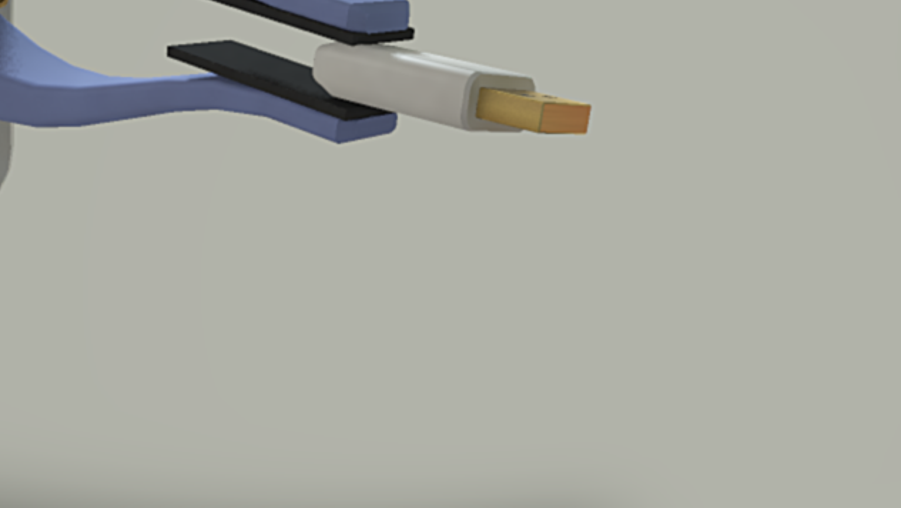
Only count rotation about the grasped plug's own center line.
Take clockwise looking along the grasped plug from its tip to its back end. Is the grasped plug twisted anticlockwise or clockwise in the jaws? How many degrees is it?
7 deg clockwise
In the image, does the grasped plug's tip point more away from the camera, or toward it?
toward
